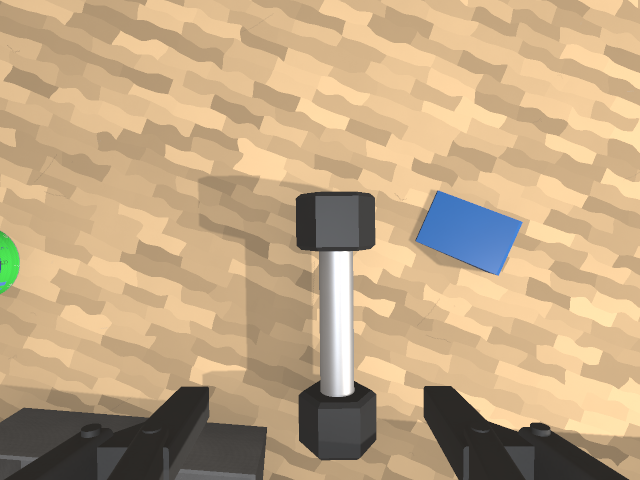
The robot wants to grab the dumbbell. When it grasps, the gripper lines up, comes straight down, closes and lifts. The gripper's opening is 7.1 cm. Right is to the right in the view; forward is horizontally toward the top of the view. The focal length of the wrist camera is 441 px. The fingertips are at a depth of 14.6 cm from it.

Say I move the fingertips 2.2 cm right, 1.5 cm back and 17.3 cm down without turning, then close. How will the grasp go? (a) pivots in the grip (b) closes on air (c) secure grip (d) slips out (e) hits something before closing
c

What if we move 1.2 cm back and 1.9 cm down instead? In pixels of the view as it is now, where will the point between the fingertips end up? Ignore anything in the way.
(316, 414)

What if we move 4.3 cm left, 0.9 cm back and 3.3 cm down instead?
(211, 392)

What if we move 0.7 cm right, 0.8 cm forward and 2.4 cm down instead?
(333, 357)

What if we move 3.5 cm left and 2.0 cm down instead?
(222, 381)

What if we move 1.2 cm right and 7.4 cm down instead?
(340, 342)

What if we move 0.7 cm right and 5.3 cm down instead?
(332, 354)

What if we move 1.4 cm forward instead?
(316, 360)

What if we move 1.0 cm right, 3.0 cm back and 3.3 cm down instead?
(340, 443)
